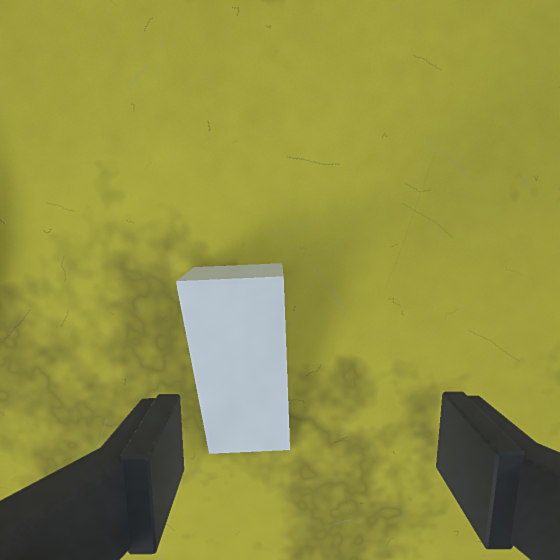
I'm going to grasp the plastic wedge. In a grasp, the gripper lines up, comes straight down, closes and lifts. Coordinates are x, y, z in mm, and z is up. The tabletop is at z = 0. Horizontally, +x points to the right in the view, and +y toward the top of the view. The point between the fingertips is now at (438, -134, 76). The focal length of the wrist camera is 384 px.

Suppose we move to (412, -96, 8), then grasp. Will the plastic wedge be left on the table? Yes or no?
No

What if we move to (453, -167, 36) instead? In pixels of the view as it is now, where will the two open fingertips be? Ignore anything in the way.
(247, 448) and (426, 446)

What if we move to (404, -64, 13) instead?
(127, 189) and (305, 188)

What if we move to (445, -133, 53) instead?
(219, 389) and (430, 388)
